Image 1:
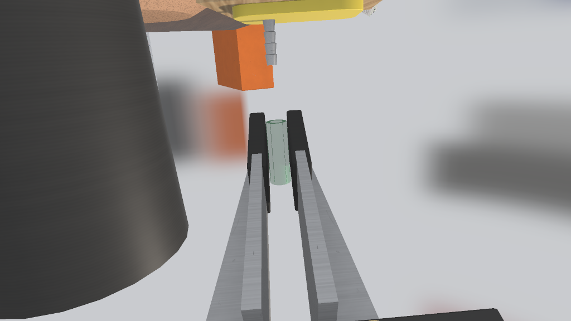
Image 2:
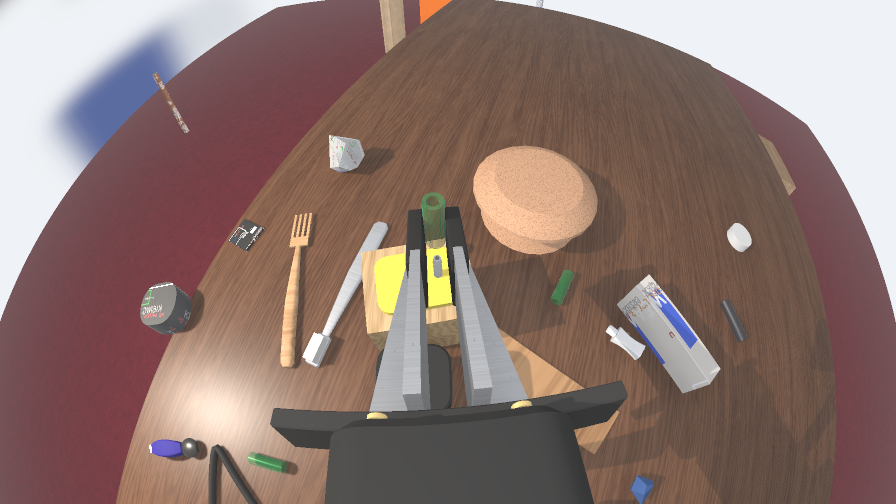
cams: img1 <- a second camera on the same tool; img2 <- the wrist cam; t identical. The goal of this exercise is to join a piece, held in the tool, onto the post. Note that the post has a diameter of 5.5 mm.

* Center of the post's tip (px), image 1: [271, 65]
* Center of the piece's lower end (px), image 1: [276, 121]
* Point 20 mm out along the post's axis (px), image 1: [274, 108]
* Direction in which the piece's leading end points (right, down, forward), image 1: [-0.06, -0.95, -0.30]
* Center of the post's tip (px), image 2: [437, 258]
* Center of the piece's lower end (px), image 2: [435, 240]
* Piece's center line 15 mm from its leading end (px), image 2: [434, 222]
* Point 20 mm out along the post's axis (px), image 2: [435, 238]
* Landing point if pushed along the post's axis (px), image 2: [437, 265]
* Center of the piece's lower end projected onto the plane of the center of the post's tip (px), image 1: [272, 65]
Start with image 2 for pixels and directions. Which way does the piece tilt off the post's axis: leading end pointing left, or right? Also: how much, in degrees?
0°
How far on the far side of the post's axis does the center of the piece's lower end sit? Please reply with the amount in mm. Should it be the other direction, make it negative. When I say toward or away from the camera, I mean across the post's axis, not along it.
-5
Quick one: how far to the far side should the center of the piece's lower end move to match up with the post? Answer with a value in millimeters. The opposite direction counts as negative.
5
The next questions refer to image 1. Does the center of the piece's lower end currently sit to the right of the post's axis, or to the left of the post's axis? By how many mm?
0 mm
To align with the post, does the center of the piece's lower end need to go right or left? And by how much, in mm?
0 mm
